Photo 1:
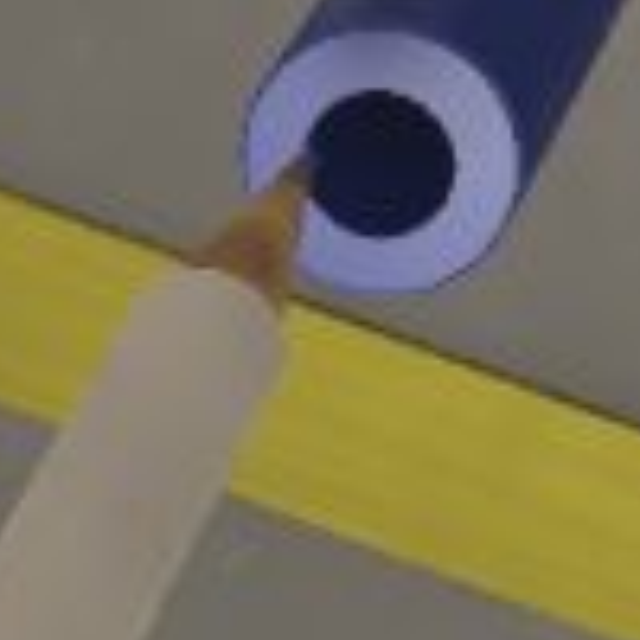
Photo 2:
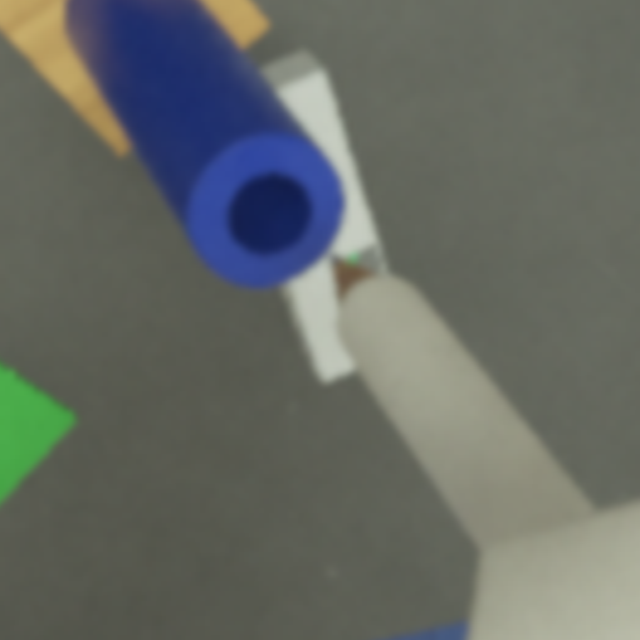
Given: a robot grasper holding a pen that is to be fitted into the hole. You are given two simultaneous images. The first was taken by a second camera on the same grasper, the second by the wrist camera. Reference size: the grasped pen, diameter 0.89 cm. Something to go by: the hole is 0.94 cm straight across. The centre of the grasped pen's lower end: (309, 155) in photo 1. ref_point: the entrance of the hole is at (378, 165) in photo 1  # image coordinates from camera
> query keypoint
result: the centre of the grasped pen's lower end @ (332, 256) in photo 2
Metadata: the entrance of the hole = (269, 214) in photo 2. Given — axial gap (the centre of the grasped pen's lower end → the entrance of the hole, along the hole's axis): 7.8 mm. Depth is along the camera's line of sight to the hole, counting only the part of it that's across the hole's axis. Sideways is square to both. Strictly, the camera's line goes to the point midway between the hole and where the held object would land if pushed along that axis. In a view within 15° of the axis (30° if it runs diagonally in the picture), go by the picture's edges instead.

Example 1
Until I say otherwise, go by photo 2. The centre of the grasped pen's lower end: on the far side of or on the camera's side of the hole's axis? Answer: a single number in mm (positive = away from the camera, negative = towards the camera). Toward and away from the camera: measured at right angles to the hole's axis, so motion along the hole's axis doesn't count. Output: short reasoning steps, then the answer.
Photo 2: leading end at (332, 256), hole at (269, 214)
Photo 1: leading end at (309, 155), hole at (378, 165)
Let g be the gap along the axis, d the offset away from photo 2's camera, and s the offset to the right in photo 2
s ≈ 2.8 mm
In photo 2 it looks 7.1 mm out along the axis: 0.5 g + 0.87 d - 0.01 s = 7.1
In photo 1 it looks 1.3 mm out along the axis: 0.48 g - 0.84 d + 0.25 s = 1.3
Solving: g = 7.8 mm, d = 3.7 mm
So: 3.7

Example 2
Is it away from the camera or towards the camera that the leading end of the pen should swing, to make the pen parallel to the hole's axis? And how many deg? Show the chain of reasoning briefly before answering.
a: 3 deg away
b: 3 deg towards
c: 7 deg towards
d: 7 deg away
If it were straight, the pen would be seen about 32° from end-on
It's seen about 25° from end-on
Its rear end leans 32 - 25 = 7° towards the camera, so its leading end points away from the camera
So: c

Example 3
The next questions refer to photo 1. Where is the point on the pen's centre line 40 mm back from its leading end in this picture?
(64, 598)

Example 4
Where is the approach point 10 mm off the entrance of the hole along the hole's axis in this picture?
(331, 243)

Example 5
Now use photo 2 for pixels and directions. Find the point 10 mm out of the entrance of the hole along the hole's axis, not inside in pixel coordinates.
(299, 256)

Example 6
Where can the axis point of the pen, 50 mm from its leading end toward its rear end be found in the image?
(489, 466)

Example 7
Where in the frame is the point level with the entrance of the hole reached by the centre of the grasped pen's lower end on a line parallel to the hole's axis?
(309, 224)

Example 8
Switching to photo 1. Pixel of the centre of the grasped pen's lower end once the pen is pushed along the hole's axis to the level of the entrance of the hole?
(347, 96)

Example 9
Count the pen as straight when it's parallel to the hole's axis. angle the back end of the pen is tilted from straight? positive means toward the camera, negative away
-7°
